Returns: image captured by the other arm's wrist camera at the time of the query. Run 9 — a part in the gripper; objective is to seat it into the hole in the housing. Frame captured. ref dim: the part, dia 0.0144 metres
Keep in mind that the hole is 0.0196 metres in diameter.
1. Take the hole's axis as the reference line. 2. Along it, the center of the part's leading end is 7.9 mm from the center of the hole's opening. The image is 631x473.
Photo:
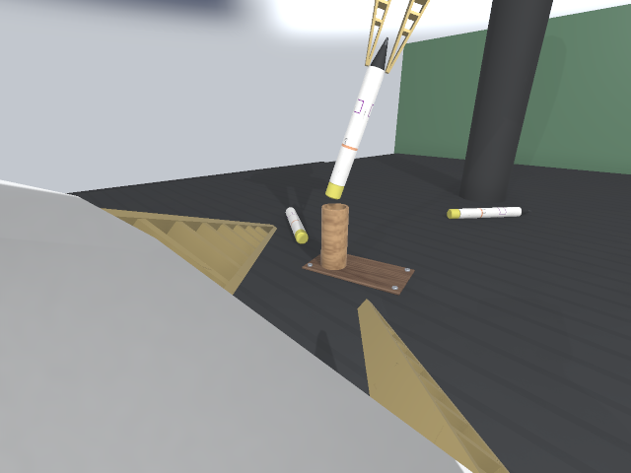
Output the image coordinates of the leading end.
(332, 196)

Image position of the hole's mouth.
(335, 206)

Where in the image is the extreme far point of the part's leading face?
(332, 195)

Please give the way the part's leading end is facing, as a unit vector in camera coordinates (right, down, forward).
[-0.30, 0.88, 0.37]

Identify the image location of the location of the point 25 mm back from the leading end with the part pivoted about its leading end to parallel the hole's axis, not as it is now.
(333, 169)

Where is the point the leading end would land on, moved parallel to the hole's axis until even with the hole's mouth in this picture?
(332, 205)

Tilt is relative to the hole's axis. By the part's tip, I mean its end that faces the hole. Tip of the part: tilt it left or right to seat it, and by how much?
Right by 17°

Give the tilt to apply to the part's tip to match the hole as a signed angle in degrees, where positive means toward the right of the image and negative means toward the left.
+17°

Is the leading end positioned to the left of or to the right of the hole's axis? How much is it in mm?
3 mm left

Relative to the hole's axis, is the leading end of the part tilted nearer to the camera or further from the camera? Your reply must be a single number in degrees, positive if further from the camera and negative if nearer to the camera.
1

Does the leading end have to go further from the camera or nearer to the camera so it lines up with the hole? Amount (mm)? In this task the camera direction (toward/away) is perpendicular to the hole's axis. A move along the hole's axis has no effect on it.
Can't tell exactly from this view: probably between 8 mm nearer and 7 mm further. A closer look or another angle would help.

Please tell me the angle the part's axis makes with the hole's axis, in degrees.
17
